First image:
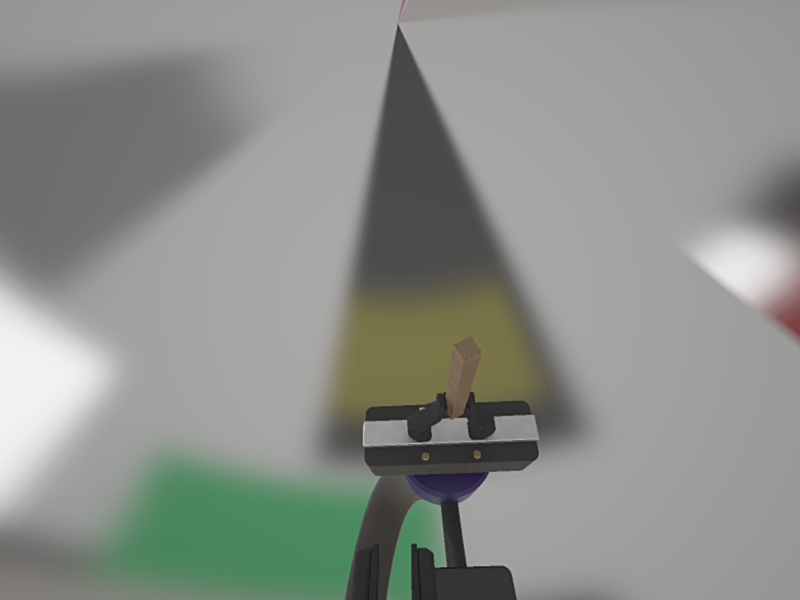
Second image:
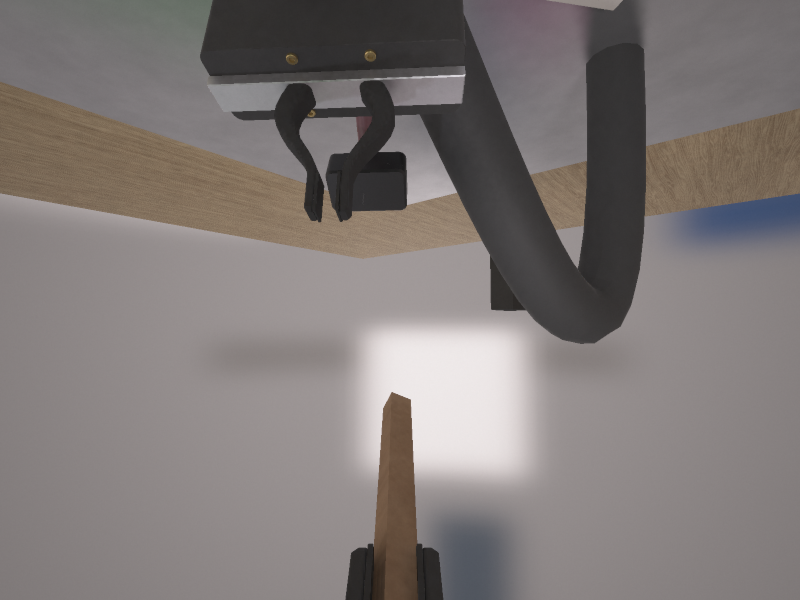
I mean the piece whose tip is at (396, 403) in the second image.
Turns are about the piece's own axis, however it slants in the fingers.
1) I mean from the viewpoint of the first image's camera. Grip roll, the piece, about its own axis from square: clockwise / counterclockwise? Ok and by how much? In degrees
24.8° counterclockwise
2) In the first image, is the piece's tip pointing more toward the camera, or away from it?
toward
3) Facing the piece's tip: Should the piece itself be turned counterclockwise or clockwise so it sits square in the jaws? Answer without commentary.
clockwise
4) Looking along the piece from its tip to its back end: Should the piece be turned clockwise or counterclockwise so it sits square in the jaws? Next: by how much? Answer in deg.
24.8° clockwise
